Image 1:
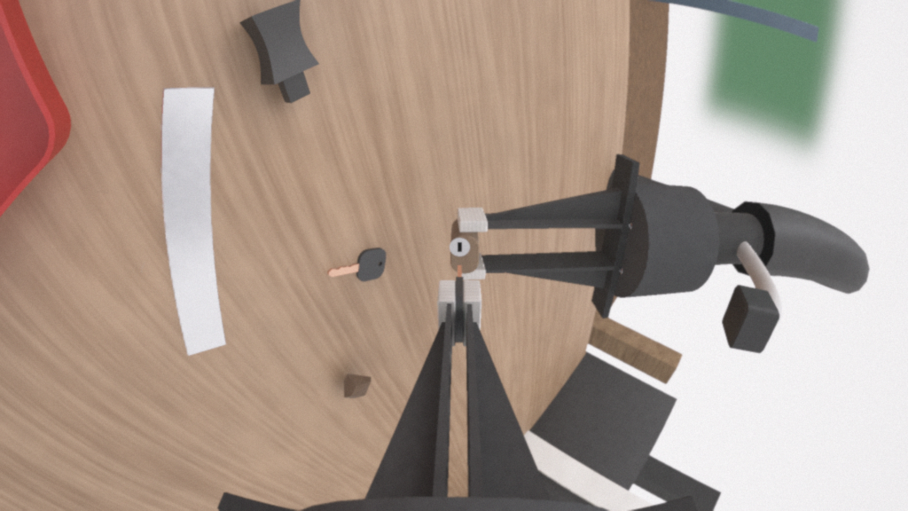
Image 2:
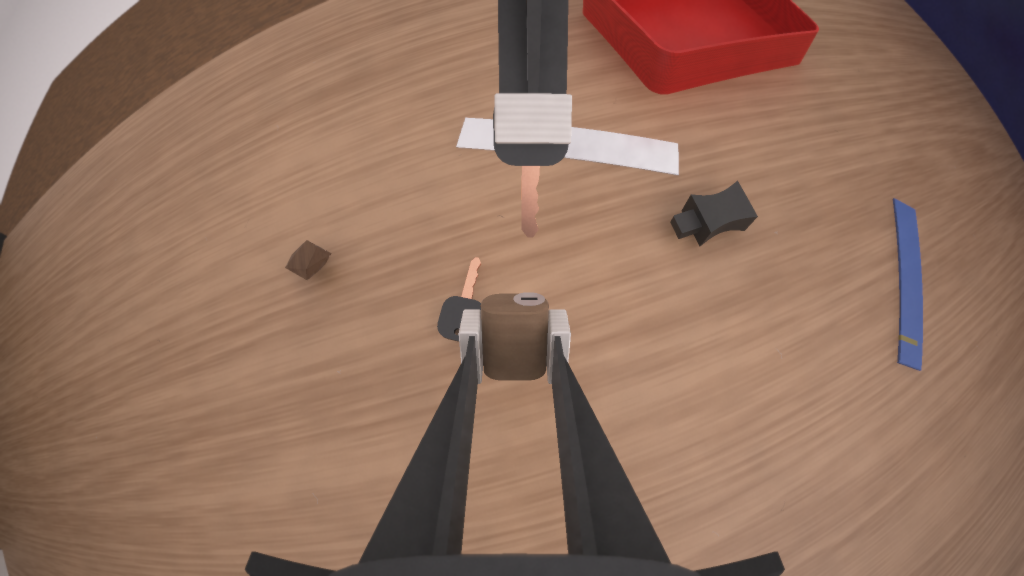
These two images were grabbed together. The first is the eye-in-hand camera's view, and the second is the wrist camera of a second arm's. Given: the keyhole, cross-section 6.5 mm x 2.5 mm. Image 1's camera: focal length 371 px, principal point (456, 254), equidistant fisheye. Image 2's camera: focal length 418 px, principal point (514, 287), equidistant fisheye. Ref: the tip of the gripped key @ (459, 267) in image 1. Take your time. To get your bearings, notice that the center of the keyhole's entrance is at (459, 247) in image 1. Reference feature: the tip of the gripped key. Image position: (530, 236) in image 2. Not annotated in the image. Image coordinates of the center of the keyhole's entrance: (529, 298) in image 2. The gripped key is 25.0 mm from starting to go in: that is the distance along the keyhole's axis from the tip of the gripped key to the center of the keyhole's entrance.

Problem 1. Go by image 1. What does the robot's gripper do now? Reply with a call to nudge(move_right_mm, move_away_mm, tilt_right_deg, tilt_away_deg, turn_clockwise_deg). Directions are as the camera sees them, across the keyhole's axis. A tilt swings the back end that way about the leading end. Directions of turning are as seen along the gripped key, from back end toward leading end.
nudge(0.0, 0.0, 0, 0, 0)
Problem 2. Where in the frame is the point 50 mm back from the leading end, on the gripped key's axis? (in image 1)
(459, 324)
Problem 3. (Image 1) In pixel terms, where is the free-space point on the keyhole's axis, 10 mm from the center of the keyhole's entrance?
(459, 254)
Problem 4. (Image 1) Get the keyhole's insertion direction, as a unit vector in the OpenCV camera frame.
[0.01, -0.45, 0.89]
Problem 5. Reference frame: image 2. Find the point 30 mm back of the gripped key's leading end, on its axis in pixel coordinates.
(530, 154)
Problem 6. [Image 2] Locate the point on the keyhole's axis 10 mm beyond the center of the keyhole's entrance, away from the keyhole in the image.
(529, 274)
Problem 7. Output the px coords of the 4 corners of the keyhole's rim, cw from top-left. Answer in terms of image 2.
(520, 297), (537, 297), (537, 300), (520, 300)
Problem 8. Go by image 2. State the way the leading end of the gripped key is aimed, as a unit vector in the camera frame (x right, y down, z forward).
[0.00, 0.92, 0.40]
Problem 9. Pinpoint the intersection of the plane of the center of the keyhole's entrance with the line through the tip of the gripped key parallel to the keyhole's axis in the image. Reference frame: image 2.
(529, 298)
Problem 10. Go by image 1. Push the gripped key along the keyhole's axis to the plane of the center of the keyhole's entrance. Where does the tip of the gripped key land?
(459, 247)
